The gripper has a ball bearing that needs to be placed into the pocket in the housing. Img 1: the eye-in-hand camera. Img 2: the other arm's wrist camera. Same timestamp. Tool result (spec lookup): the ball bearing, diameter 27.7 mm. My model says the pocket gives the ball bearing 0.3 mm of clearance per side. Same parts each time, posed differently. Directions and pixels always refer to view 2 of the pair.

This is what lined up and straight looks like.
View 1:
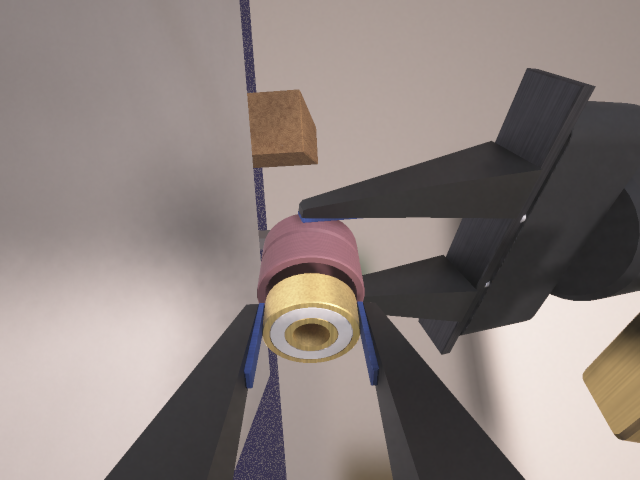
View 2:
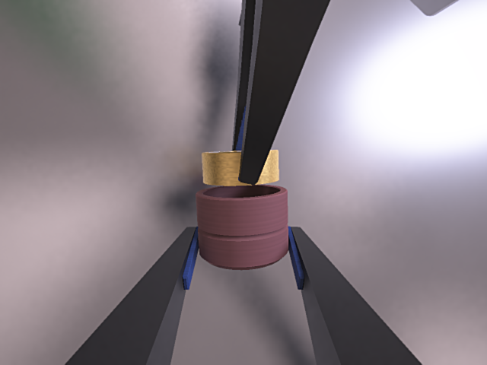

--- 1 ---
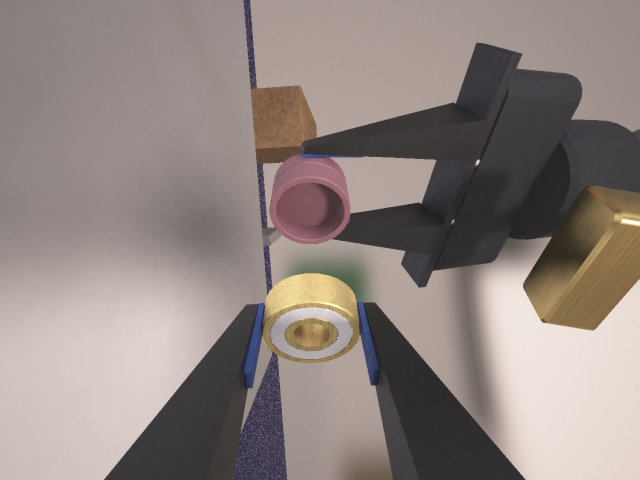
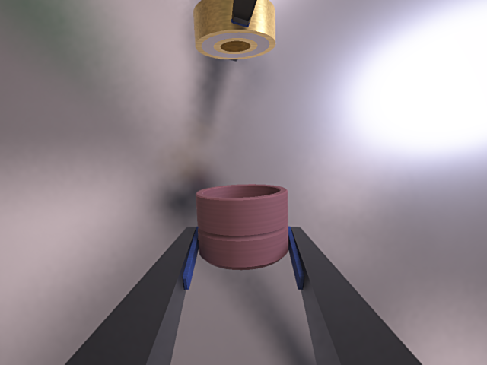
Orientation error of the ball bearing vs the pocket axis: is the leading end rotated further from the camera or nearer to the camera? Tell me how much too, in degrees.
0°
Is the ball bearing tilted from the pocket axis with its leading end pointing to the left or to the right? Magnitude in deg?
0°
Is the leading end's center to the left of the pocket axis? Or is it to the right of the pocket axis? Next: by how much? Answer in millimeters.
0 mm
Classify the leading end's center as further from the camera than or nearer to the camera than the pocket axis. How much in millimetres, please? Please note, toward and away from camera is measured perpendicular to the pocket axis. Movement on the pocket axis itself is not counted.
0 mm
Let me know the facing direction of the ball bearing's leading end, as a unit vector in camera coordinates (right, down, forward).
[0.04, 0.99, 0.13]

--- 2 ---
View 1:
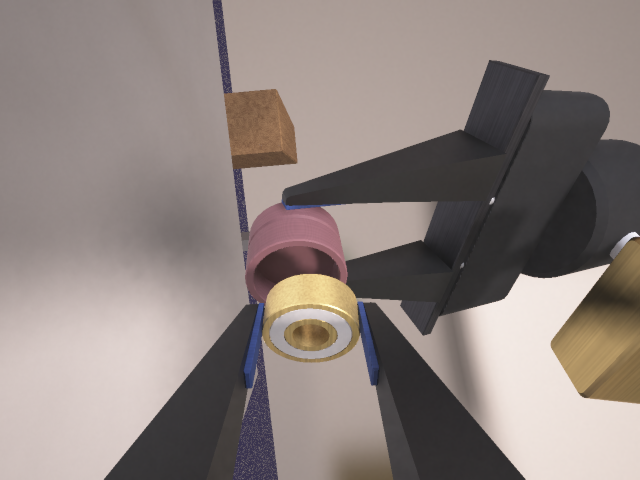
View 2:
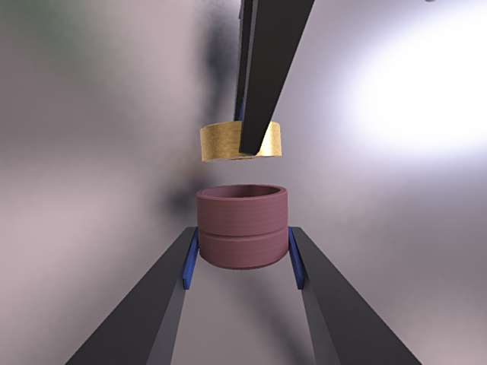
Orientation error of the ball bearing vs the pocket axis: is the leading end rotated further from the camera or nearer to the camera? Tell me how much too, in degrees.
Nearer, 5°
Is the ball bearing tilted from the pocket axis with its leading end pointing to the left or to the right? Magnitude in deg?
Right, 2°
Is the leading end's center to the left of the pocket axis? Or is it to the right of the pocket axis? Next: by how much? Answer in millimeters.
Right, 1 mm
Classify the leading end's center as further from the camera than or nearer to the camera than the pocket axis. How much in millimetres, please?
Nearer, 4 mm
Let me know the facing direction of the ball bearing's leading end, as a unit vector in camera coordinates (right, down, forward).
[0.07, 1.00, 0.04]

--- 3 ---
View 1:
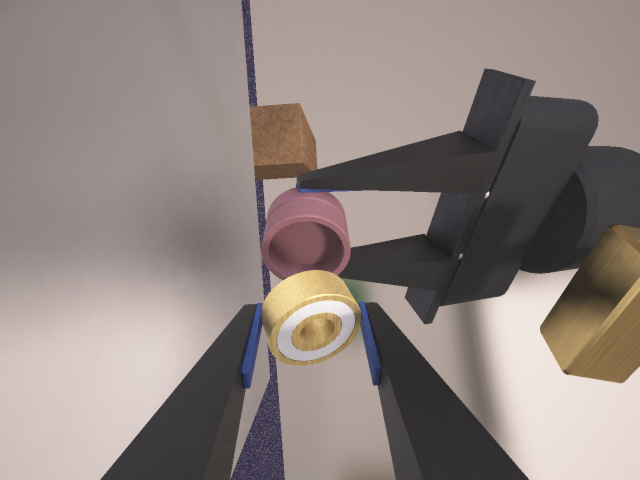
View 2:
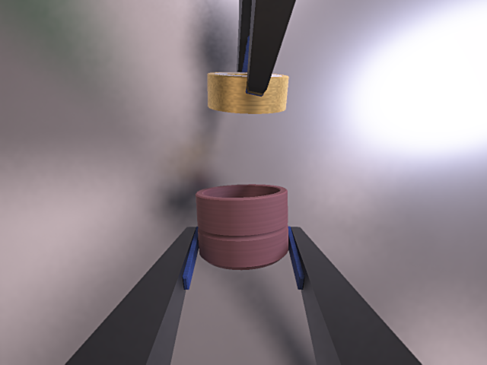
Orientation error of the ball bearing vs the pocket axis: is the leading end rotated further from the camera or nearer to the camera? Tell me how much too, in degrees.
Further, 17°
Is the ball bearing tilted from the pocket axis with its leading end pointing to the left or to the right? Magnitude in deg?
Left, 4°
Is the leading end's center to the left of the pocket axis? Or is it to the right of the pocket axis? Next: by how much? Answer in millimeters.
Right, 3 mm
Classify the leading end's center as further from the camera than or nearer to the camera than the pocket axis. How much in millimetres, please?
0 mm
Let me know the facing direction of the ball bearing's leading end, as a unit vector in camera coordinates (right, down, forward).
[-0.03, 0.91, 0.41]

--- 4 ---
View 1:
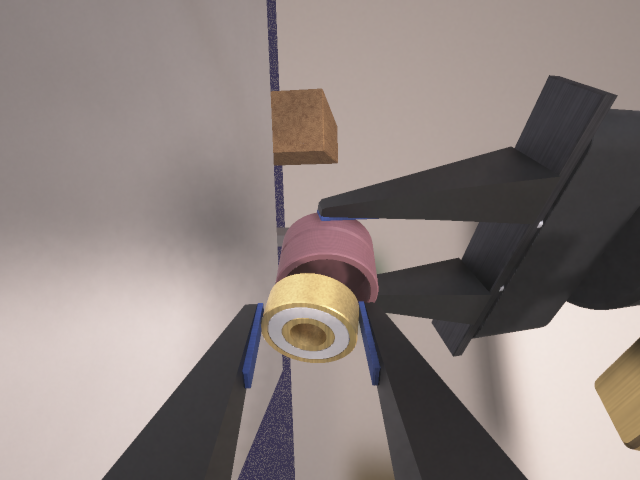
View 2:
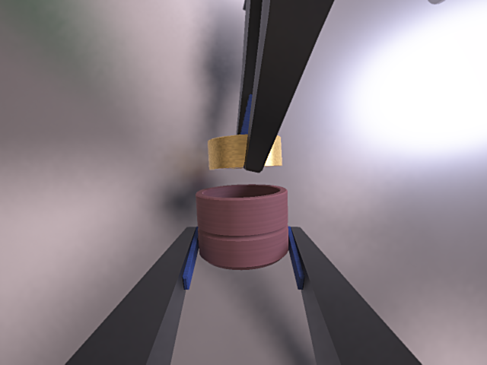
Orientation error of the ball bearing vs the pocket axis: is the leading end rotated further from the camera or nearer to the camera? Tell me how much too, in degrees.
Nearer, 6°
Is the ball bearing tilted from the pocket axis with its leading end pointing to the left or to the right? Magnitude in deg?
Right, 1°
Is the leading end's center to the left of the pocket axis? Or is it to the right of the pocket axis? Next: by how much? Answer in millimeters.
Right, 2 mm
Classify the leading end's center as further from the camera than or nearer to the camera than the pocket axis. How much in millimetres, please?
Further, 4 mm
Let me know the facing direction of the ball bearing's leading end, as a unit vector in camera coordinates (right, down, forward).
[0.06, 1.00, 0.03]

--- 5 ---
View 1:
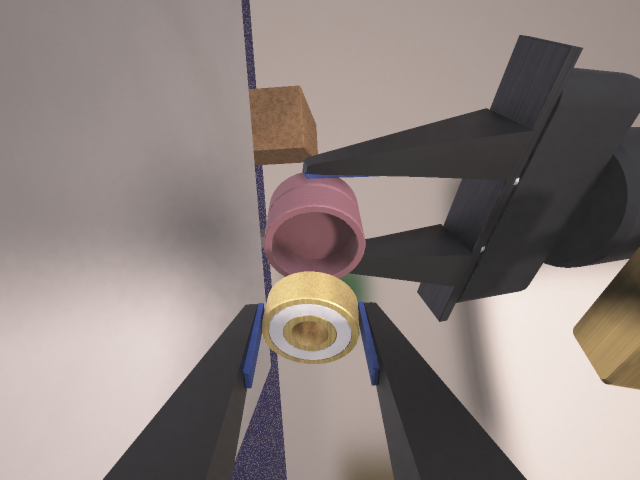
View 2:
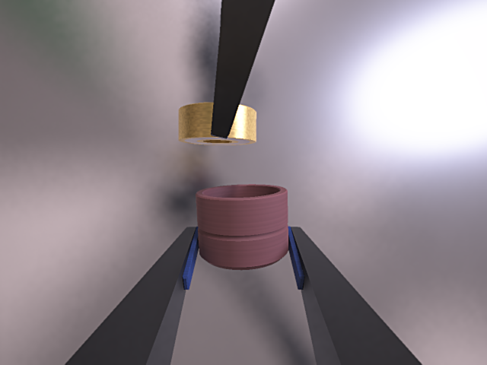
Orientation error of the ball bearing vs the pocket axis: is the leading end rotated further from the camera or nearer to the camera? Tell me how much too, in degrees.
Nearer, 5°
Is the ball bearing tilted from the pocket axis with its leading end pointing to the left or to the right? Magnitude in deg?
Left, 3°
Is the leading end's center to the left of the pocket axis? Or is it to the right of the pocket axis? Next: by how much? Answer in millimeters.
Left, 8 mm
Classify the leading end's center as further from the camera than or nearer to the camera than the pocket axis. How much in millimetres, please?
0 mm
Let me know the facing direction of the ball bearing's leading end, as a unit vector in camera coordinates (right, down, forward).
[-0.01, 1.00, 0.04]
